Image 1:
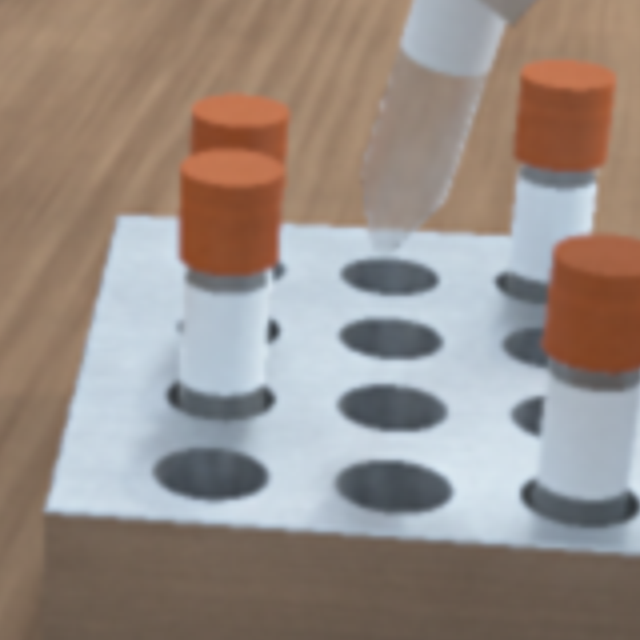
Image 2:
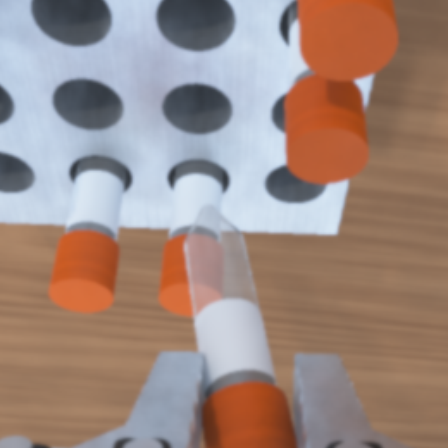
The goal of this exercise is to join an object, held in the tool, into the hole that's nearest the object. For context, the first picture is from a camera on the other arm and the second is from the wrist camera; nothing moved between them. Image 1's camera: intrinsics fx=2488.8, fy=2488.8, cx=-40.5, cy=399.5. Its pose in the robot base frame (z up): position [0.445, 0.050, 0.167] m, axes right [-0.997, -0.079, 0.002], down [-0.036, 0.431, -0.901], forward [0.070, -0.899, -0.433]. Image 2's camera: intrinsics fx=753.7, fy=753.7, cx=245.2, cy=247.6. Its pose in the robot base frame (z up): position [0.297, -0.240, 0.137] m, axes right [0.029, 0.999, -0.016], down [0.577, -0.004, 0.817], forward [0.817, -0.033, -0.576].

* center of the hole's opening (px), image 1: (392,407)
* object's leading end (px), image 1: (382,248)
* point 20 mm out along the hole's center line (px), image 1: (404,270)
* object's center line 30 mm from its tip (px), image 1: (448,46)
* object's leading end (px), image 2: (207,209)
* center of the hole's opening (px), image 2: (197,109)
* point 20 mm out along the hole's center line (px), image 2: (192,182)
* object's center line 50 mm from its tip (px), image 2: (247,426)
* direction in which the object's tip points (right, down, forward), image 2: [-0.15, -0.69, 0.71]
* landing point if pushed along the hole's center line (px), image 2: (212,120)
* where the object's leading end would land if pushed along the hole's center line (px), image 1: (368,416)
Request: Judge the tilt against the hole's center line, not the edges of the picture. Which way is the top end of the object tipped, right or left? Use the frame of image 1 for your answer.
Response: It's tipped right.
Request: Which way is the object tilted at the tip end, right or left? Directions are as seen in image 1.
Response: Left
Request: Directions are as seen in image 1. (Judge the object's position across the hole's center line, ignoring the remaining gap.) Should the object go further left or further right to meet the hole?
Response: right
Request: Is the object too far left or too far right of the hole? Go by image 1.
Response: left
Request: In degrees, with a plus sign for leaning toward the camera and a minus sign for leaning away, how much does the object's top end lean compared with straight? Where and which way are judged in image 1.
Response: +9°
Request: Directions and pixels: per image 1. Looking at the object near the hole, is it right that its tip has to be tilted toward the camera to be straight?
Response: Yes
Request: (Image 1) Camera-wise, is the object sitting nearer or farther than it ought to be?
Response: nearer
